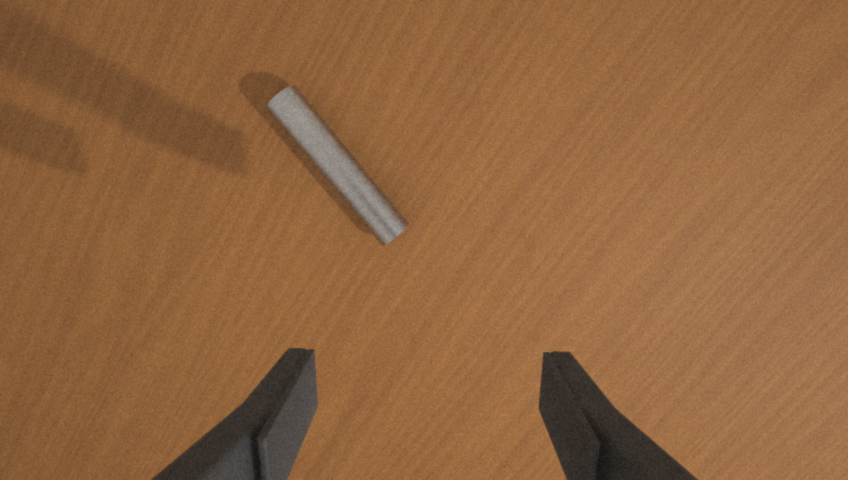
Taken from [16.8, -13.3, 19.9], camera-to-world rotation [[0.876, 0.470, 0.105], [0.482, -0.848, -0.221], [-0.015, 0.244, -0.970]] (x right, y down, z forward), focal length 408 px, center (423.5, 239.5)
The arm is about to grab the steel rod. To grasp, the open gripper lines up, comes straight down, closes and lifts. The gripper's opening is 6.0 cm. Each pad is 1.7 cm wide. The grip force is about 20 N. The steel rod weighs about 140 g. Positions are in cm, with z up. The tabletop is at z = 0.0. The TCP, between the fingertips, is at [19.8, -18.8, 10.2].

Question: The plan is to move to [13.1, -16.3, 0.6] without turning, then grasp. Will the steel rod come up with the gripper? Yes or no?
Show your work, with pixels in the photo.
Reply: Open fingertips: [266, 155] and [394, 155]
Their height above the table: 0.6 cm
Way in: clear.
The fingers overlap it by 1.1 cm from their tips.
Width at the pads: 3.5 cm
Once gripped, the pads press on it head-on.
Weight: about 140 g
Center of mass: [340, 168], 0.8 cm horizontally from the middle of where it's gripped
The pads can hold that.
Answer: Yes

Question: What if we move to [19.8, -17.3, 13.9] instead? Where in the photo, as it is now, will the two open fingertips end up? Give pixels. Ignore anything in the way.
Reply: [296, 431] and [644, 436]

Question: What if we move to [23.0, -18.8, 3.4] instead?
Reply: [425, 320] and [562, 322]

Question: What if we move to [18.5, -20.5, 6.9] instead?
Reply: [291, 344] and [460, 346]

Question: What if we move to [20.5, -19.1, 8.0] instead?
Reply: [352, 354] and [536, 356]

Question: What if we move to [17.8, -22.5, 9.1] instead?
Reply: [219, 420] and [411, 423]

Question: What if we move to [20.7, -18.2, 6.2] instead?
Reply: [375, 312] and [540, 314]

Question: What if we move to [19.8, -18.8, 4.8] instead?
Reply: [353, 299] and [504, 300]

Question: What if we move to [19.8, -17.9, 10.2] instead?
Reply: [331, 350] and [559, 353]
